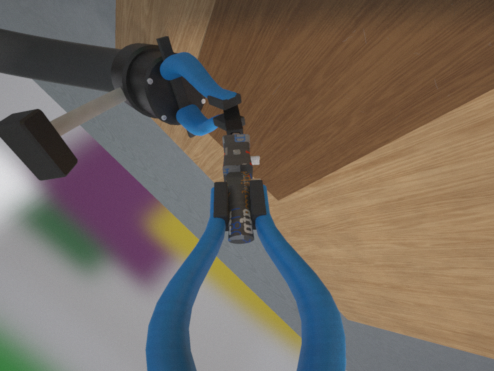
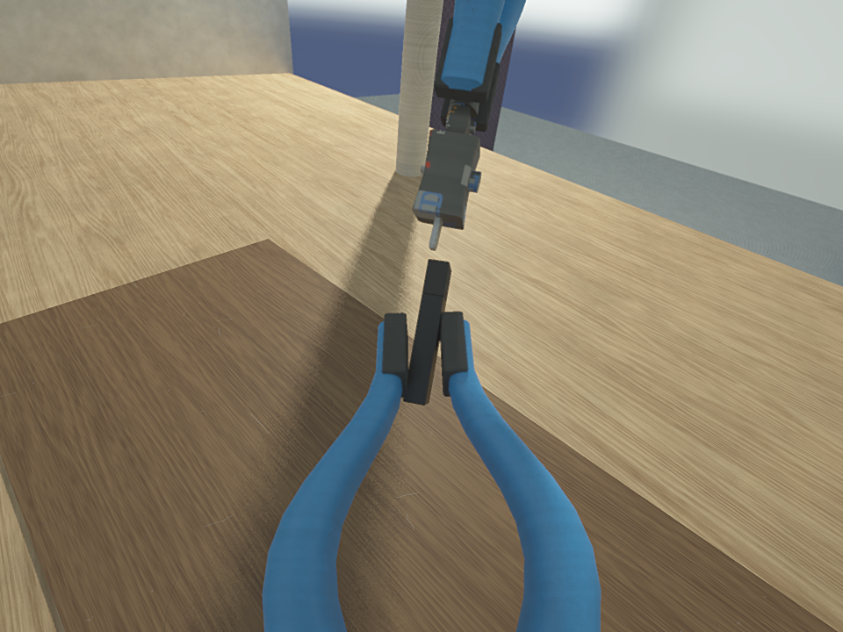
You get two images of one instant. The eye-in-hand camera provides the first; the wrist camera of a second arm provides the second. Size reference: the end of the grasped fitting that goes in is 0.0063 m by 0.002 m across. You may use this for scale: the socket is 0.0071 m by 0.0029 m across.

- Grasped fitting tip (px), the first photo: (236, 133)
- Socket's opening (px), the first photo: (235, 133)
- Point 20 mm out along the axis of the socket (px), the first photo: (238, 154)
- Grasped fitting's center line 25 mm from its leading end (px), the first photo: (237, 162)
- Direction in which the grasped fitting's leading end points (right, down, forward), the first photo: [-0.05, -0.80, 0.60]
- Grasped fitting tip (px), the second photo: (432, 249)
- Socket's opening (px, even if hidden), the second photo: (440, 264)
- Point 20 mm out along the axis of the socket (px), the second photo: (451, 203)
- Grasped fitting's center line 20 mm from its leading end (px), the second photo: (446, 187)
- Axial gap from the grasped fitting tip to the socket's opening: 4 mm
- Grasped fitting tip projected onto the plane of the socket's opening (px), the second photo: (429, 262)
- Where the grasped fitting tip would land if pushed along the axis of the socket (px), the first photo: (235, 129)
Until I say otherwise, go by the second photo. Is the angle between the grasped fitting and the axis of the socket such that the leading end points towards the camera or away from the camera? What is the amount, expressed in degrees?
5° away
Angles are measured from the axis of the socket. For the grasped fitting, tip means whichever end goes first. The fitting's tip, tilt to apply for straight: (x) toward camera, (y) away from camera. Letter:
x
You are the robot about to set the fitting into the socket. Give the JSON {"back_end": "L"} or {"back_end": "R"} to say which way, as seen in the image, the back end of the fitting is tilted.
{"back_end": "R"}
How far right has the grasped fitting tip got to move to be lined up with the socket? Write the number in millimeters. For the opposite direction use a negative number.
+3
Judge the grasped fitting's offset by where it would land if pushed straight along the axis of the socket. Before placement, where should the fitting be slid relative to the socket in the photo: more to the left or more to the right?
It should be slid more to the right.
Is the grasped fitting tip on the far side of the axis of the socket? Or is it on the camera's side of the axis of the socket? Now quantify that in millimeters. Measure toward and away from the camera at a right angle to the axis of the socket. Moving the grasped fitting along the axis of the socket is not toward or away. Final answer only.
1 mm to the far side
